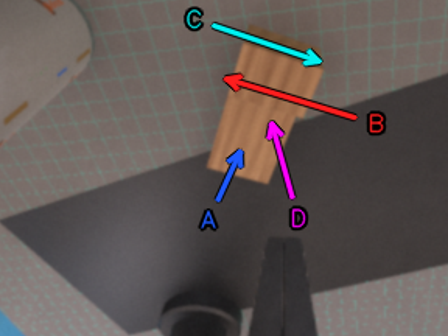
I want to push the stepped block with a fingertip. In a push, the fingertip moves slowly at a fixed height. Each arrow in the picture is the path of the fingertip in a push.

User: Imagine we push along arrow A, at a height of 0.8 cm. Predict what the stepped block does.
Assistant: It slides along with almost no turn.

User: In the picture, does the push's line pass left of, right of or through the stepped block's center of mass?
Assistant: Through it

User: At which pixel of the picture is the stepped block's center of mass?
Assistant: (264, 100)

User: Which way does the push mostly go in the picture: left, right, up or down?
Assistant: up
